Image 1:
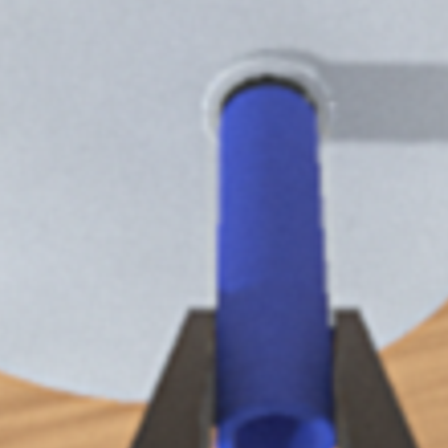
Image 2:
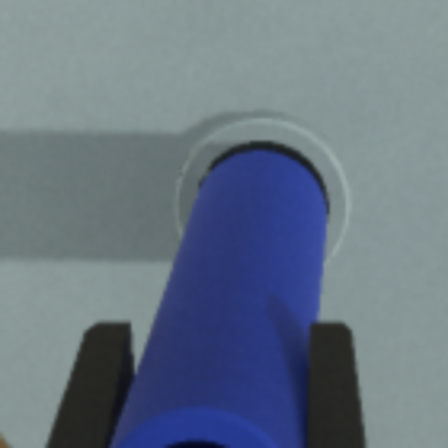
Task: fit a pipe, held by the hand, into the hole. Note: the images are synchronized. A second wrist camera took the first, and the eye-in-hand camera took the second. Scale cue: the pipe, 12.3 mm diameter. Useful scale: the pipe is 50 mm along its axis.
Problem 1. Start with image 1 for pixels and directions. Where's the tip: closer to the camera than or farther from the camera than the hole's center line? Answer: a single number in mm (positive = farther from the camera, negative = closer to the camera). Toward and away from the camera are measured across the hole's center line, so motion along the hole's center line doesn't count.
0.0
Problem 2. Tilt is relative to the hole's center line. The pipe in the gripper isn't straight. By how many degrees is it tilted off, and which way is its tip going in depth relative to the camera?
2°, tip toward the camera
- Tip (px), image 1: (268, 127)
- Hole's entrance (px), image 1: (268, 115)
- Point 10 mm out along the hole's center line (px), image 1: (268, 163)
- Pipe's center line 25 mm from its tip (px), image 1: (271, 266)
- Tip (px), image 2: (259, 218)
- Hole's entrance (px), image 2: (261, 207)
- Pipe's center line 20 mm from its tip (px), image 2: (240, 307)
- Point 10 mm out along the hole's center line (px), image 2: (254, 251)
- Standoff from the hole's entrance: 2.6 mm
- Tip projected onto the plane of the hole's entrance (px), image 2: (261, 207)
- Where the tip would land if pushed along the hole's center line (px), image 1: (268, 115)
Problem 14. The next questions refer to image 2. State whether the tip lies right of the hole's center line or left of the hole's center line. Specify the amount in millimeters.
0.0 mm
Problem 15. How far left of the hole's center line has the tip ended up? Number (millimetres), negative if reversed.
0.0
